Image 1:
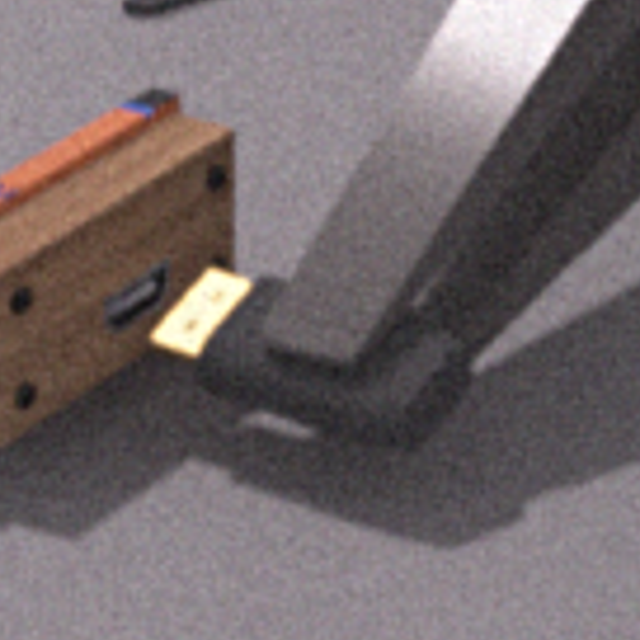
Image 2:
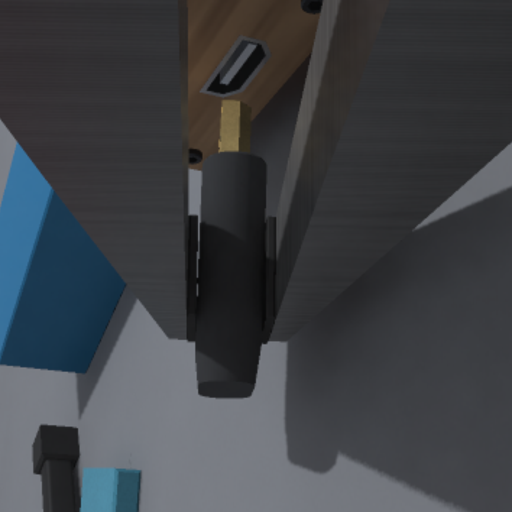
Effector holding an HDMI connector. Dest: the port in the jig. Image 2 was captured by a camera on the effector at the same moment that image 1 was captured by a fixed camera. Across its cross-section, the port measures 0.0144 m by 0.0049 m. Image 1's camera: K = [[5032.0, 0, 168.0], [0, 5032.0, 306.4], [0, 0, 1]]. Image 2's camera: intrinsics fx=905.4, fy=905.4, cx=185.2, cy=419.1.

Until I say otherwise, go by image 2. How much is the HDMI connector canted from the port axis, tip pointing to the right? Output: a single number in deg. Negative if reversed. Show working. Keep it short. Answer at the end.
Tip at (235, 120)
30 mm back along its center line: (228, 308)
If it were straight, that would be at (235, 303)
The difference has a component of 7.0 px to the left
At about 6.64 px/mm, that's 7.0 / 6.64 = 1.1 mm
Its tail end leans asin(1.1 / 30) = 2° that way, so its tip points to the right
=> 2
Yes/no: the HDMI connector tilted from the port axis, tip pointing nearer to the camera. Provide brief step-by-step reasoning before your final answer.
Tip at (235, 120)
30 mm back along its center line: (228, 308)
If it were straight, that would be at (235, 303)
The difference has a component of 5.7 px further from the camera
At about 2.21 px/mm, that's 5.7 / 2.21 = 2.6 mm
Its tail end leans asin(2.6 / 30) = 5° that way, so its tip points nearer to the camera
=> yes
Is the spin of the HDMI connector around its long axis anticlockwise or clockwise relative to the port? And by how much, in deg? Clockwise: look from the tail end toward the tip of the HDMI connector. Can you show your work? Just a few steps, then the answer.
Across its tip, its midline runs from (220, 120) to (249, 121)
Matched to the port, that would run from (221, 117) to (248, 123)
So it's rolled about 21° anticlockwise
=> anticlockwise, 21°
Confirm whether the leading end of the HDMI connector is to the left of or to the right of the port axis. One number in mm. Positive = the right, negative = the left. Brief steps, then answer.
Tip at (235, 120), port at (237, 69)
Gap along the axis ≈ 8.3 mm
Pushed straight in, it lands at (235, 72)
Its miss has a component of 2.9 px to the left
Scale that way ≈ 6.35 px/mm
Offset = 2.9 / 6.35 = 0.5 mm
=> -0.5
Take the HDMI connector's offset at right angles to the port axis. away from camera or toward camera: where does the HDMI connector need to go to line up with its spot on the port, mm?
toward camera, 0.9 mm
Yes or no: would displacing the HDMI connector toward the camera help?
Yes
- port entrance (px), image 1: (137, 299)
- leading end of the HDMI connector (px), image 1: (184, 315)
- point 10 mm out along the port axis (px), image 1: (198, 315)
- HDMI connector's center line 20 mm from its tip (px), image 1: (300, 353)
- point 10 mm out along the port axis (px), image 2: (238, 127)
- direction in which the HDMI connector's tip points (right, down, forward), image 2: [0.04, -0.99, 0.12]
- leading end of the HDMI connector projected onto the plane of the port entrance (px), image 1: (133, 302)
